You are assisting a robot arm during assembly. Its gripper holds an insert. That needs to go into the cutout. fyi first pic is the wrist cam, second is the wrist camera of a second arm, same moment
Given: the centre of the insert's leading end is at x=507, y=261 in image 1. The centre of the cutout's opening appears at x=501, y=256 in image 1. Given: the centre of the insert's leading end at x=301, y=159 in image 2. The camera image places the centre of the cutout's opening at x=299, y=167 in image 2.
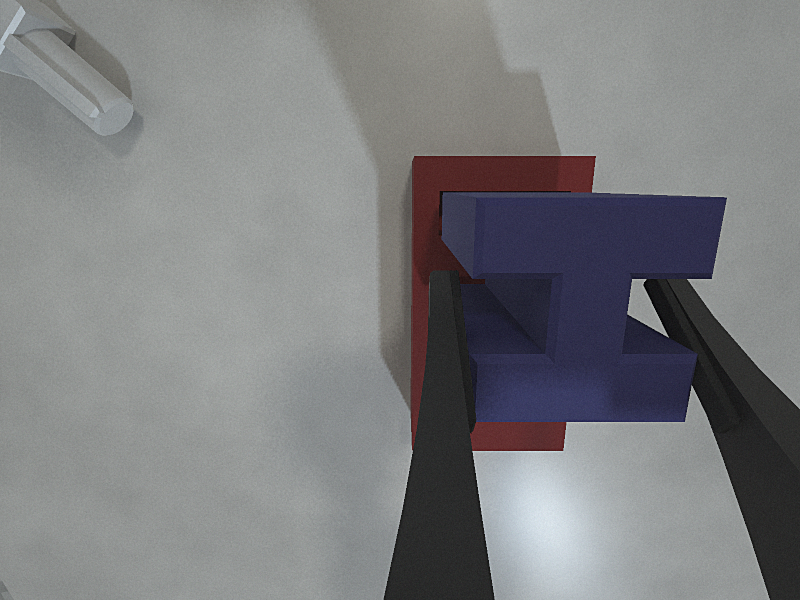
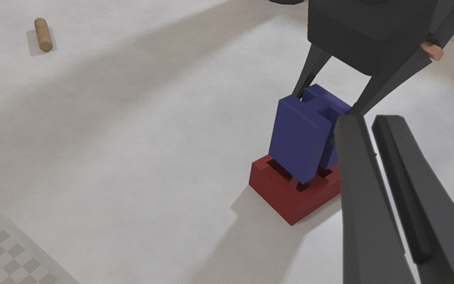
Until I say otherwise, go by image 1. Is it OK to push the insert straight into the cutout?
Yes. It's lined up and straight, so guide it straight in.

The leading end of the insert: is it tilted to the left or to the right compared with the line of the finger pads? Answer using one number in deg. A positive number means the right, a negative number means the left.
0
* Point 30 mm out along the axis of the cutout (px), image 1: x=530, y=277
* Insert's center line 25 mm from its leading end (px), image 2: x=308, y=135
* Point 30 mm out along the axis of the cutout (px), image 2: x=307, y=138
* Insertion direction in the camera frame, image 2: [-0.07, 0.73, 0.68]
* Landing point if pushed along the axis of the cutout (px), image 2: x=299, y=167
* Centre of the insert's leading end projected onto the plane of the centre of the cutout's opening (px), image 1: x=501, y=256
